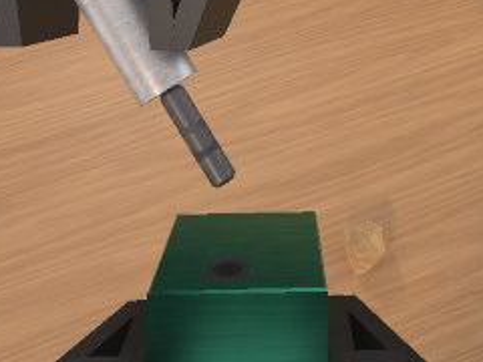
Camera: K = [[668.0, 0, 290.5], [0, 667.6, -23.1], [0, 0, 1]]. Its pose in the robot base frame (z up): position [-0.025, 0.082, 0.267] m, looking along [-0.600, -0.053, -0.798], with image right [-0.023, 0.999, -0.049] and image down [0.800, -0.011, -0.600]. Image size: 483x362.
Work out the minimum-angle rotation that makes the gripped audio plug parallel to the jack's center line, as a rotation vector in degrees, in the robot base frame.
[-20, 6, -25]

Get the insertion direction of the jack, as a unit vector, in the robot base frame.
[0.77, 0.00, -0.64]

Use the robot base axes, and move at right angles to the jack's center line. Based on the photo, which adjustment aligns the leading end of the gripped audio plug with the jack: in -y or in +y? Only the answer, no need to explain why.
-y

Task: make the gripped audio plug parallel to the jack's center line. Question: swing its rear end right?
yes

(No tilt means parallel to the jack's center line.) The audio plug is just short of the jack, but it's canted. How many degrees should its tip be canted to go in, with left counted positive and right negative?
+31°

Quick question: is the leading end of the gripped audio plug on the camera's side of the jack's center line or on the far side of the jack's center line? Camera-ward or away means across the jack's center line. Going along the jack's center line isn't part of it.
camera's side

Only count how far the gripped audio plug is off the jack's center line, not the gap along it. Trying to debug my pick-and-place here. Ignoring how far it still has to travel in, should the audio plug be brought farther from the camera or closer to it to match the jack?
Farther

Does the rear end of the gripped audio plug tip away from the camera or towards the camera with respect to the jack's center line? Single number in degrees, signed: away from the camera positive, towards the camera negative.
12

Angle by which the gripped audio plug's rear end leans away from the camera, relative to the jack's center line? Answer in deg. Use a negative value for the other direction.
12
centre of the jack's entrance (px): (227, 269)
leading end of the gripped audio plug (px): (226, 182)
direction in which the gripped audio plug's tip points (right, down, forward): [0.54, 0.84, -0.08]
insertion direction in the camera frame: [0.01, 1.00, 0.05]
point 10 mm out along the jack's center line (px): (226, 199)
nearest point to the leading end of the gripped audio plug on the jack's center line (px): (225, 164)
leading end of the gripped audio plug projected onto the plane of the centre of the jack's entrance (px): (228, 295)
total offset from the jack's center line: 7.0 mm
